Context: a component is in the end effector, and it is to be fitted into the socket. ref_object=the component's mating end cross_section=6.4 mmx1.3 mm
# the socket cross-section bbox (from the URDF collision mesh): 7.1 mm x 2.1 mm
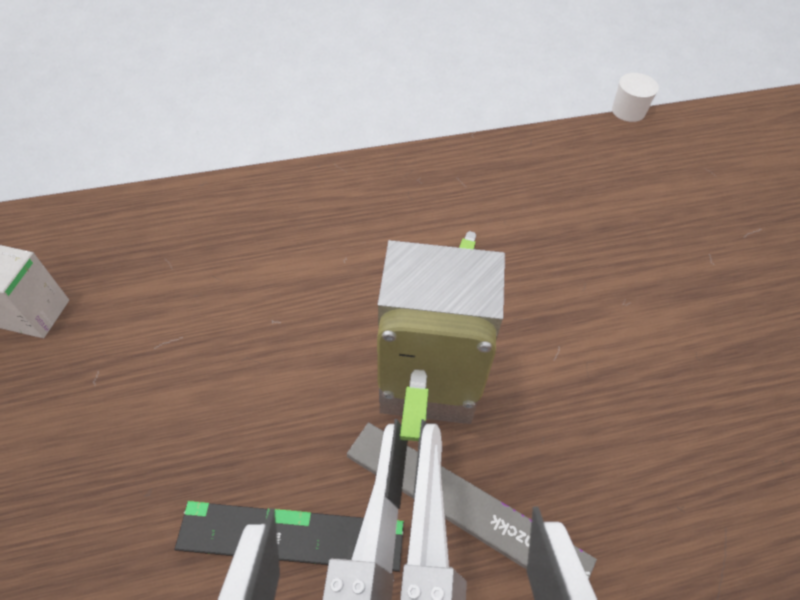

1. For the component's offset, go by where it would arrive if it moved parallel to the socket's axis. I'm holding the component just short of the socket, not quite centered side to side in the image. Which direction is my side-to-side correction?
Leftward.
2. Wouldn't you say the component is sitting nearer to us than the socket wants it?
Yes
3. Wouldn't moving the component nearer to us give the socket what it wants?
No
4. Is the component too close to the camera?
Yes.
